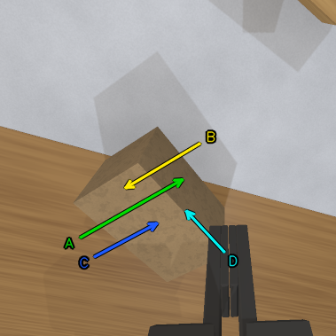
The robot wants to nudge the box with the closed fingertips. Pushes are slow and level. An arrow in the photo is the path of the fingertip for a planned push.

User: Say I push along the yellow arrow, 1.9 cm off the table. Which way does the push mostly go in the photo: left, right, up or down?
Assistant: left

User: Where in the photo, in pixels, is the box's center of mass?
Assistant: [162, 205]

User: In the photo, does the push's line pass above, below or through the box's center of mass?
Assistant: Above it

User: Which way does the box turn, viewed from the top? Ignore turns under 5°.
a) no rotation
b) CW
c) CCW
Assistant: c
